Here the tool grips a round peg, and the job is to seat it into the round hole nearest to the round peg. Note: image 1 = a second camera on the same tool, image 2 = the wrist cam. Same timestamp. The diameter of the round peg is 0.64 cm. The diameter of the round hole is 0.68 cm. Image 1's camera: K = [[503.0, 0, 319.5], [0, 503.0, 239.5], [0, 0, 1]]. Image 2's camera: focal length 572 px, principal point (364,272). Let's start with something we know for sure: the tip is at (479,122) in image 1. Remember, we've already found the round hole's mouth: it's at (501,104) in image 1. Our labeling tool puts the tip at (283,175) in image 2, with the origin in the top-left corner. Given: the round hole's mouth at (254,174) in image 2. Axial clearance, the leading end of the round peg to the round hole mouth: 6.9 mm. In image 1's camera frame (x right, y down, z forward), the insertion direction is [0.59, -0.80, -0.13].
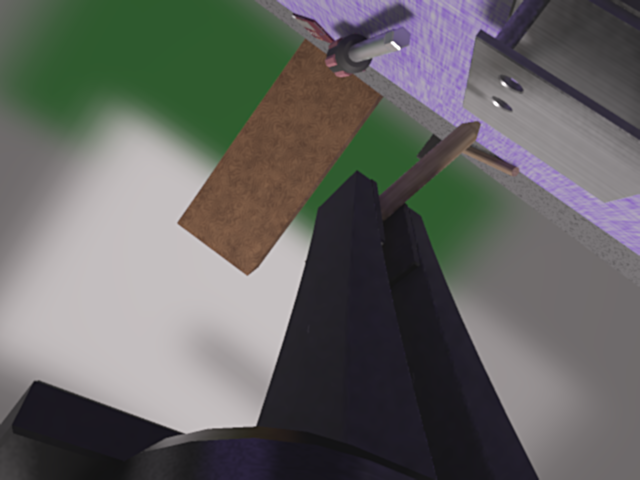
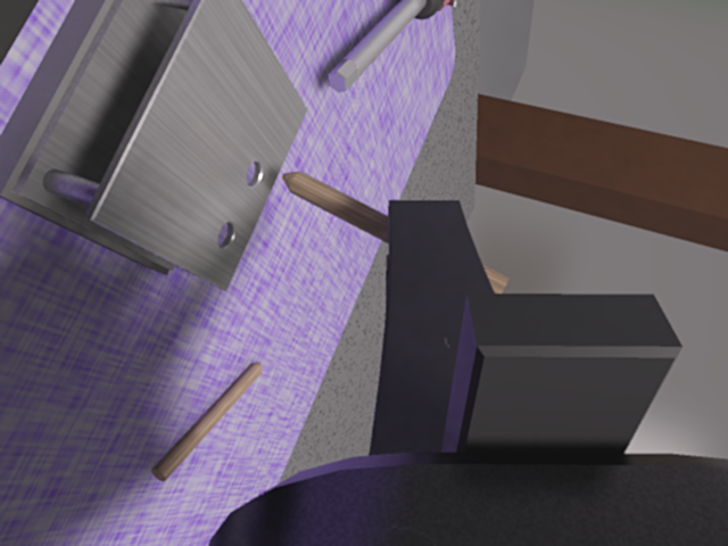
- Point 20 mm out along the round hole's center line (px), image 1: (456,162)
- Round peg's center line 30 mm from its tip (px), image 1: (399,192)
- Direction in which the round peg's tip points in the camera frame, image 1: [0.75, -0.66, -0.03]
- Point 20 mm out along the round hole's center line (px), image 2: (320,194)
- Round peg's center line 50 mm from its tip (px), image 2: (452,263)
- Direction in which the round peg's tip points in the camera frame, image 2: [-0.87, -0.47, 0.15]
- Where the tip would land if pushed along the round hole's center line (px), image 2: (261,169)
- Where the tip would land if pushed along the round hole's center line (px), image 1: (494,102)
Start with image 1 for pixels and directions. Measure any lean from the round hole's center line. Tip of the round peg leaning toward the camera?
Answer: No
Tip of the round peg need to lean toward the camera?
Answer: Yes
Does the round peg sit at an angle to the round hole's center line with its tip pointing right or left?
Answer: Right
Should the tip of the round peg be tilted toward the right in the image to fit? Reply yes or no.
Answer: no
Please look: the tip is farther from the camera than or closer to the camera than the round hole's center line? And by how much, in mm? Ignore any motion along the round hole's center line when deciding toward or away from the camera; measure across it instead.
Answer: Farther, 2.7 mm
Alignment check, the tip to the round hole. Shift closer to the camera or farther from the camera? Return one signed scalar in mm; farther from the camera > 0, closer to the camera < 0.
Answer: -2.7
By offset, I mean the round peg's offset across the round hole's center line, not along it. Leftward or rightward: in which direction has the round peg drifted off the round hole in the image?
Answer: Leftward
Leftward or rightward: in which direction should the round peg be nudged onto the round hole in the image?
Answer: Rightward
